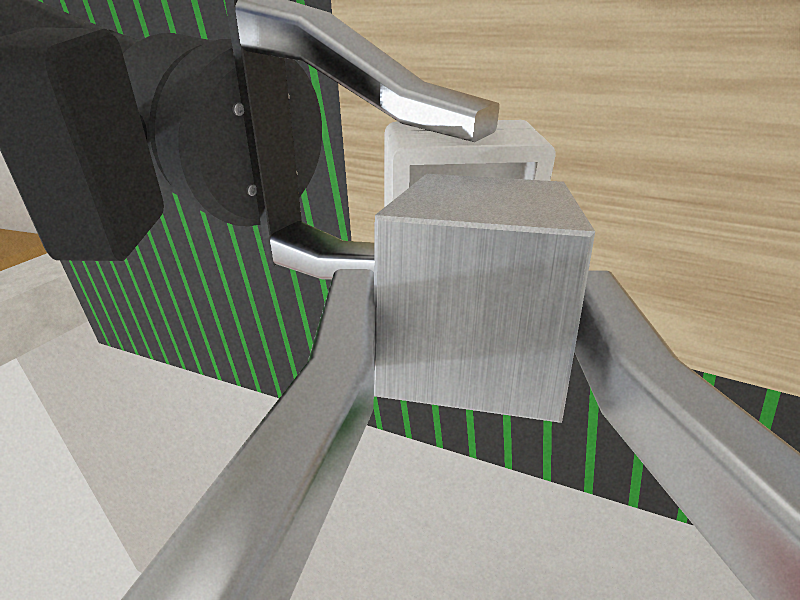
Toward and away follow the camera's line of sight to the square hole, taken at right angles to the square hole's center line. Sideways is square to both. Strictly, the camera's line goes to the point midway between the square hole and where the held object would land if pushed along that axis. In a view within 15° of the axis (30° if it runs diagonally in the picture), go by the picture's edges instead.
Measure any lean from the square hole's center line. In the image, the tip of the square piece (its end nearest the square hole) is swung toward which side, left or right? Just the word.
right
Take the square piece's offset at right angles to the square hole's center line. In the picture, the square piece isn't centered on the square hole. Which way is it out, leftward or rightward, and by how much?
Rightward, 2.5 mm
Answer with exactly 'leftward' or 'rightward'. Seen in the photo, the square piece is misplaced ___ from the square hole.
rightward
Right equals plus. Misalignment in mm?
2.5 mm
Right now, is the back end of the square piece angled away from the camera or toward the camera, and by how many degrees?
Toward the camera, 22 degrees
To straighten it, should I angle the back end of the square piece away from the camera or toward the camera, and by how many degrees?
Away from the camera, 22 degrees
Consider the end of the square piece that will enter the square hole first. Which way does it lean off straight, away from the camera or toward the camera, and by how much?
Away from the camera, 22°
